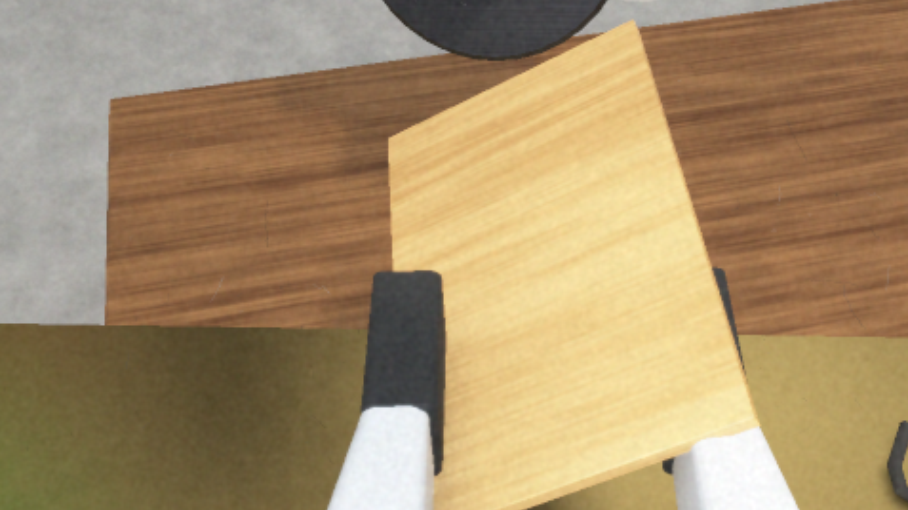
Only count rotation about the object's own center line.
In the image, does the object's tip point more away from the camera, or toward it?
away
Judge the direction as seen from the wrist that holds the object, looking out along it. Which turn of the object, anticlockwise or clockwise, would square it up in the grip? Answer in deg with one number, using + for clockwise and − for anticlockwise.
28
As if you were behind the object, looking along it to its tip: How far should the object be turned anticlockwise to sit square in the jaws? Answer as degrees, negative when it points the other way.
-28
